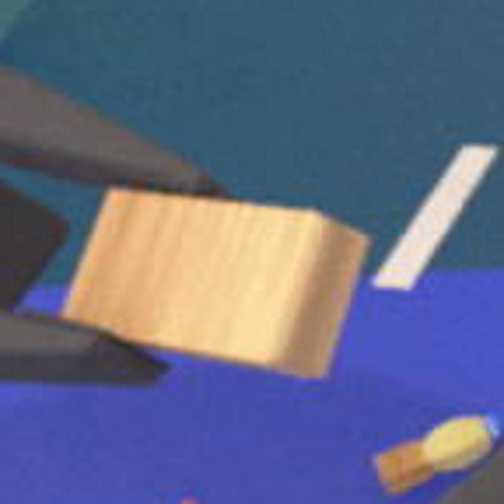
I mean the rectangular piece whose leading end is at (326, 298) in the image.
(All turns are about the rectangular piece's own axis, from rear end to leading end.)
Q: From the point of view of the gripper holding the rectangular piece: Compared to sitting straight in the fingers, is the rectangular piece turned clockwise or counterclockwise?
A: clockwise
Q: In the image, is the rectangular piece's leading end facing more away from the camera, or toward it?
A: toward
